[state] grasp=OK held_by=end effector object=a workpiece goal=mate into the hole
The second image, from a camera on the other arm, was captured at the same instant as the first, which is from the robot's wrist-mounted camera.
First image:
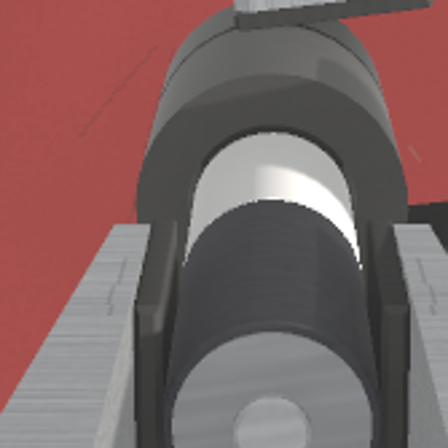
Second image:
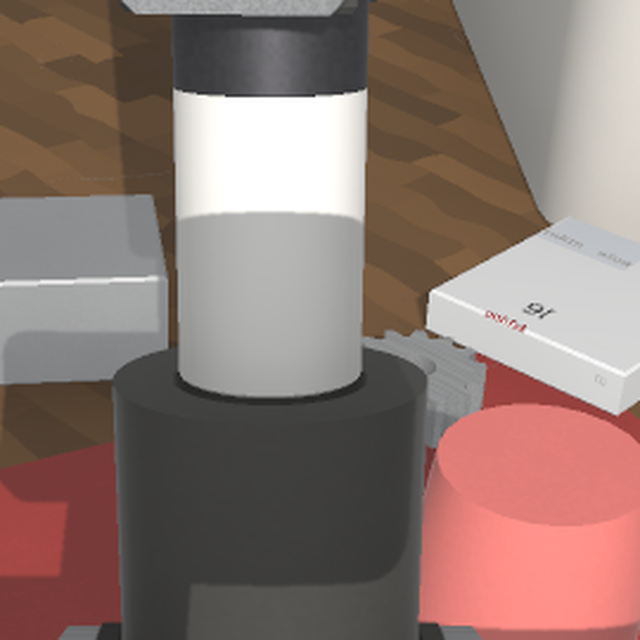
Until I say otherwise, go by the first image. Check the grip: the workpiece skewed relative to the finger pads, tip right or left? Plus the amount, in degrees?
0°
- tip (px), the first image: (272, 208)
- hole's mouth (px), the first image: (272, 207)
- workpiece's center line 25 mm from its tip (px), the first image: (272, 299)
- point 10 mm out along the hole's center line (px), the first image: (272, 240)
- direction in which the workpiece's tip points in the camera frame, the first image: [-0.01, -0.25, 0.97]
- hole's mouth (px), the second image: (270, 377)
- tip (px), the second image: (270, 375)
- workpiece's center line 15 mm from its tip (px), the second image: (270, 182)
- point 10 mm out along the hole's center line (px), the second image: (270, 250)
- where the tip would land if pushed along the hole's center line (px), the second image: (270, 377)
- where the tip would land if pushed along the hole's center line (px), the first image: (272, 207)
